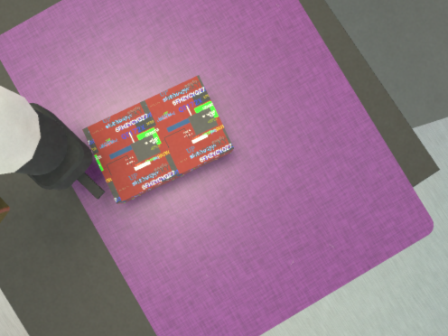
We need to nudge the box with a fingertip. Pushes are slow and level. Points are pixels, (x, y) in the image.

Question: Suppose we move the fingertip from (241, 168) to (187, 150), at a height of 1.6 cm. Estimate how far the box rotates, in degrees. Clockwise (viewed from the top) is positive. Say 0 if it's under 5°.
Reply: -20
